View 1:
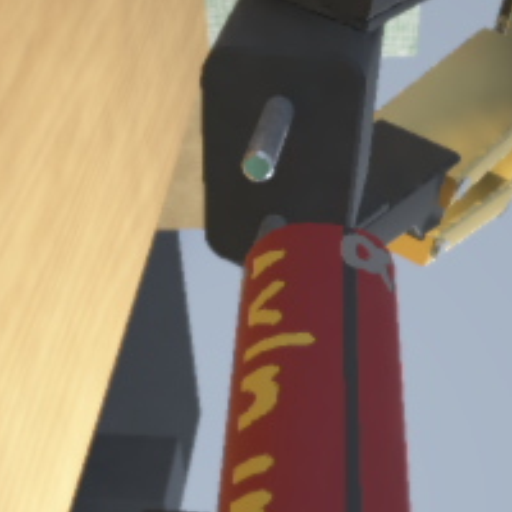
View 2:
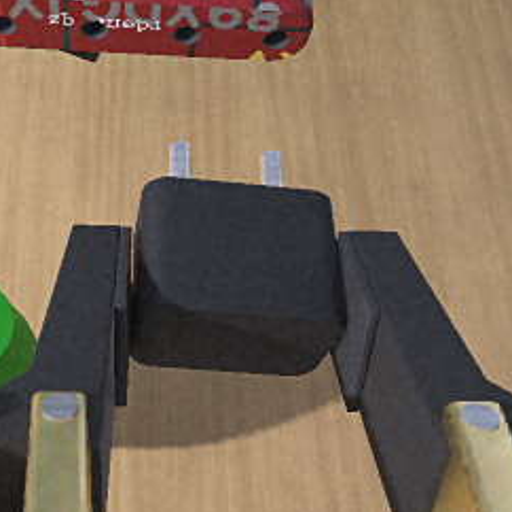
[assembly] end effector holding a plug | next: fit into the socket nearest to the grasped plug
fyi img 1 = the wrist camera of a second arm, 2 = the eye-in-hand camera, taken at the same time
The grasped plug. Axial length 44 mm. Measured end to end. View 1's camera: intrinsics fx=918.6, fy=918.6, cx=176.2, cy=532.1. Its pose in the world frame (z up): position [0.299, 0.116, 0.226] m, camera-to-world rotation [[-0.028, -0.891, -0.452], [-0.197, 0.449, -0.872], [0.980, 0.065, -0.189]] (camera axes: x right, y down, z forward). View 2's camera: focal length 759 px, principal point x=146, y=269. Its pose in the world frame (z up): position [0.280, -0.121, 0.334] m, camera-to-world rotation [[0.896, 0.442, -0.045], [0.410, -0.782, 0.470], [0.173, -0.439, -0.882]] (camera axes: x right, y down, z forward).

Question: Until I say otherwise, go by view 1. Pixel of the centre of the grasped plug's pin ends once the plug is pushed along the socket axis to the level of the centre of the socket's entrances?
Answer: x=245, y=332
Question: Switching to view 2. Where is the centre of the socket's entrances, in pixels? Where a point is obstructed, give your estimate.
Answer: x=231, y=37
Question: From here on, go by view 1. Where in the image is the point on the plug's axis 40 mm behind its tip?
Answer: x=301, y=103
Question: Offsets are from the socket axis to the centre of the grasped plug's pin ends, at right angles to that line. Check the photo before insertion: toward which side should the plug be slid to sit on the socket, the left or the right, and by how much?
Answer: The right, 7 mm
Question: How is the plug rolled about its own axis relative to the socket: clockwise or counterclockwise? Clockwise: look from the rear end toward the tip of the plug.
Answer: clockwise
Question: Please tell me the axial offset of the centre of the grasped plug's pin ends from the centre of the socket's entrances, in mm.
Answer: 23 mm
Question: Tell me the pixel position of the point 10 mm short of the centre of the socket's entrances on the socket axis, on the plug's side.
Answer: x=303, y=285
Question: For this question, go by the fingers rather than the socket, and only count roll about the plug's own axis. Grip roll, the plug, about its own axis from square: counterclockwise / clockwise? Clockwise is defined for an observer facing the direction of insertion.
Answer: clockwise
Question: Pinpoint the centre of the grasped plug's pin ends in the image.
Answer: x=255, y=230
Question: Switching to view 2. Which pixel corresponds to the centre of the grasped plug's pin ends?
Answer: x=225, y=150
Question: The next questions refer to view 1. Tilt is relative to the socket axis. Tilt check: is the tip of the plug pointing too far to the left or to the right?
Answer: left
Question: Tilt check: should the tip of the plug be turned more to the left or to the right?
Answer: right
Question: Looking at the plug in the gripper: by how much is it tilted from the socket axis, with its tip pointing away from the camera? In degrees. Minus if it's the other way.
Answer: -1.2
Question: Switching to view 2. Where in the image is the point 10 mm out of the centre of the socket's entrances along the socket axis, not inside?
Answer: x=232, y=76
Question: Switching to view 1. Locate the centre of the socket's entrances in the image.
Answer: x=302, y=332
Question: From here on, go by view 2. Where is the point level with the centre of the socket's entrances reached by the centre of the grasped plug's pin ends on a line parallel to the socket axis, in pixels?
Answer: x=223, y=59
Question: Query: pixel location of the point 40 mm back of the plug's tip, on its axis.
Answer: x=232, y=323
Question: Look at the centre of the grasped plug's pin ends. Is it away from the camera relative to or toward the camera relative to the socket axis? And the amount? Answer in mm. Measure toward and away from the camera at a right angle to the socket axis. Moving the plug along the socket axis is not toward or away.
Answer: away, 7 mm
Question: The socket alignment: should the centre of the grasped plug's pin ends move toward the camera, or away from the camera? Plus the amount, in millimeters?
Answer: toward, 7 mm
